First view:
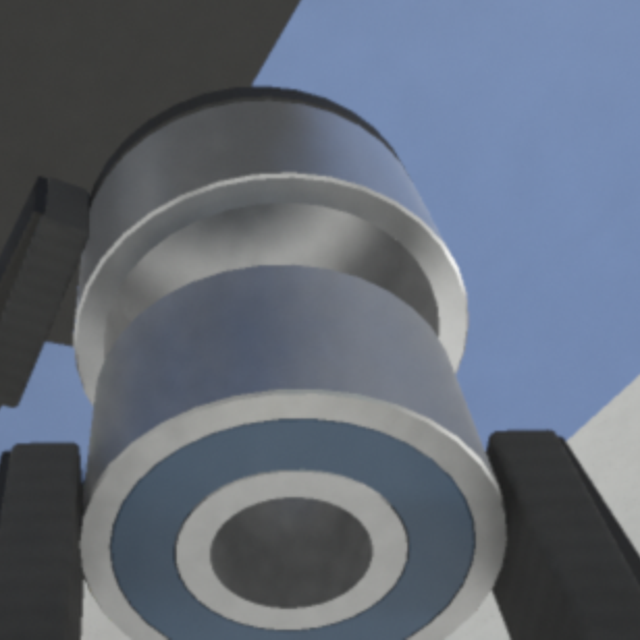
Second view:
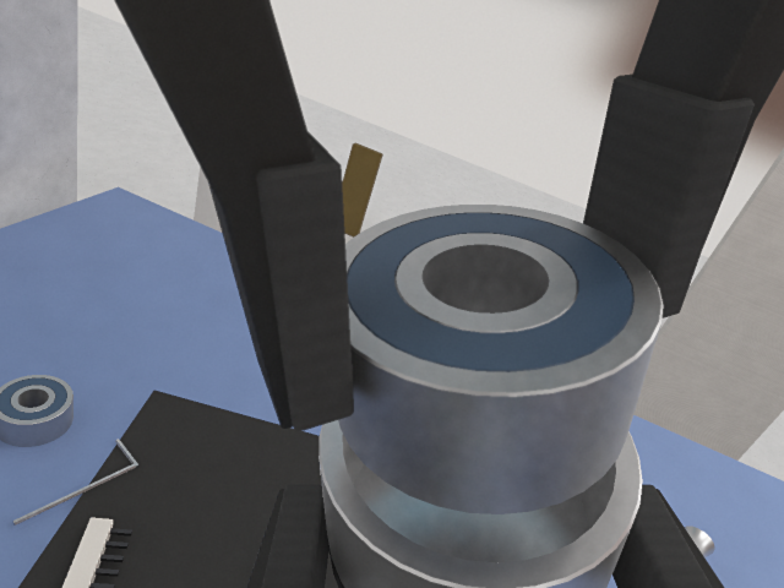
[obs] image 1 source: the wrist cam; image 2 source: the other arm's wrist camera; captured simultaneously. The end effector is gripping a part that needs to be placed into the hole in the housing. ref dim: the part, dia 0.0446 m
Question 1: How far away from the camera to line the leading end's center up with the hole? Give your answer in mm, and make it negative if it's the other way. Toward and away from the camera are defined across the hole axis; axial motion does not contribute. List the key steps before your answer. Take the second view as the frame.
The second view: leading end at (477, 386), hole at (475, 434)
The first view: leading end at (273, 413), hole at (271, 346)
Let g be the gap along the axis, d the offset away from the second view's camera, and s the offset to the right in the second view
s ≈ -0.7 mm
In the second view it looks 7.3 mm out along the axis: 0.68 g + 0.74 d = 7.3
In the first view it looks 8.0 mm out along the axis: 0.64 g - 0.53 d + 0.56 s = 8.0
Solving: g = 12.1 mm, d = -1.2 mm
Answer: 1.2

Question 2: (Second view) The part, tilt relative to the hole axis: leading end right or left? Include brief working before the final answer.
Leading end at (477, 386)
20 mm back along its center line: (484, 280)
If it were straight, that would be at (489, 278)
The difference has a component of 5.2 px left
At about 7.43 px/mm, that's 5.2 / 7.43 = 0.7 mm
Its back end leans asin(0.7 / 20) = 2° that way, so its leading end points right
Answer: right

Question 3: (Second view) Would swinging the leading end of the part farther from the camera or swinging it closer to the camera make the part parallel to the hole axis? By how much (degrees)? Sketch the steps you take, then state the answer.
If it were straight, the part would be seen about 47° from end-on
It's seen about 46° from end-on
Its back end leans 47 - 46 = 1° closer to the camera, so its leading end points farther from the camera
Answer: closer, 1°
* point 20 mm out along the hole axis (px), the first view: (293, 458)
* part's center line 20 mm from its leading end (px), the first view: (290, 549)
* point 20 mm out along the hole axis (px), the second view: (487, 343)
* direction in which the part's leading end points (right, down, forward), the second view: [0.04, 0.82, 0.57]
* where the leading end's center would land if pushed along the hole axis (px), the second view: (471, 439)
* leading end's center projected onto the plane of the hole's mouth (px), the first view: (262, 350)
